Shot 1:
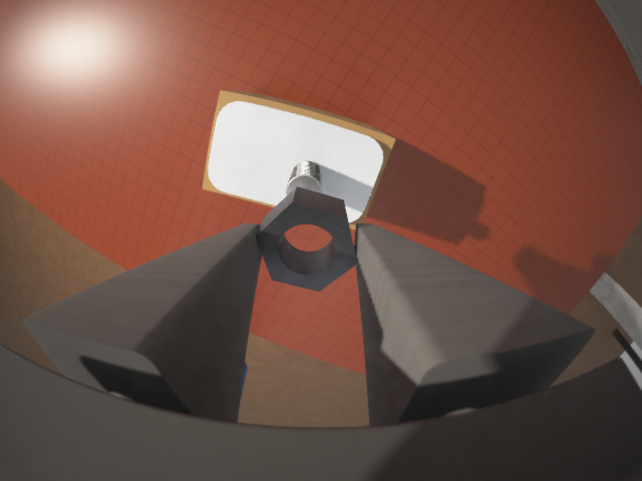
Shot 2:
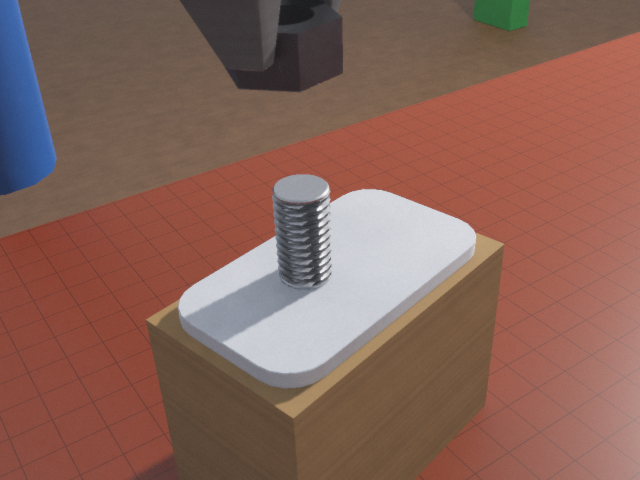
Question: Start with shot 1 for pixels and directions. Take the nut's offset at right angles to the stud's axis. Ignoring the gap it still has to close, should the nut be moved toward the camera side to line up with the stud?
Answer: Yes
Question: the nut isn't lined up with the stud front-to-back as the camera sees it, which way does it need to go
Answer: forward, toward the camera
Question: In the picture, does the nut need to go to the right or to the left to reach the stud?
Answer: It needs to go to the left.
